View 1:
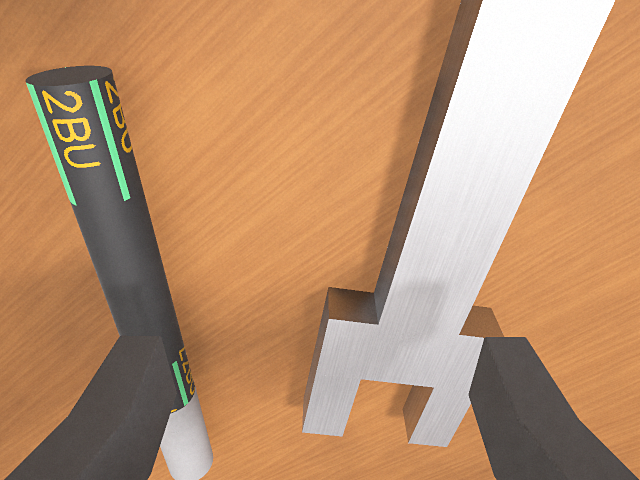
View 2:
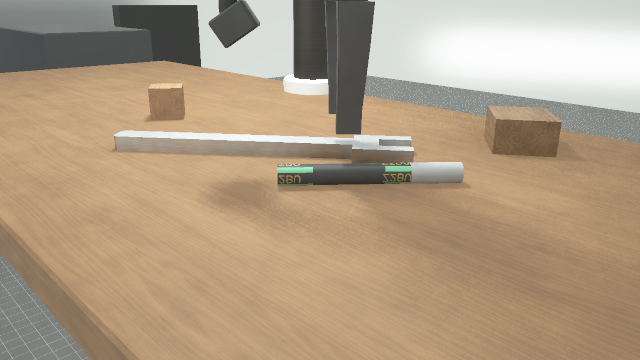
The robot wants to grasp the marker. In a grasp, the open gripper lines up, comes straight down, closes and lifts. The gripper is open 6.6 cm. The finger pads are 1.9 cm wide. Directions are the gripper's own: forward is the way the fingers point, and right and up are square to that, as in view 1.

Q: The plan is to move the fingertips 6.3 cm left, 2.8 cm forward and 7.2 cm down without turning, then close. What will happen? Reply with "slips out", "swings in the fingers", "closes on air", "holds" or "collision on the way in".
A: holds

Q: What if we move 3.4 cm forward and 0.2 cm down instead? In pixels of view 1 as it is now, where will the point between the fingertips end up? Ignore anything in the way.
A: (322, 275)

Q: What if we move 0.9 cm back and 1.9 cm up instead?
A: (322, 332)

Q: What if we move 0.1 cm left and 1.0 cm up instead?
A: (318, 332)

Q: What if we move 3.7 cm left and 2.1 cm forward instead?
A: (176, 300)

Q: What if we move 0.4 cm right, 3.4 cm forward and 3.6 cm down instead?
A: (333, 357)

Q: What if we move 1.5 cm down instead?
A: (322, 410)
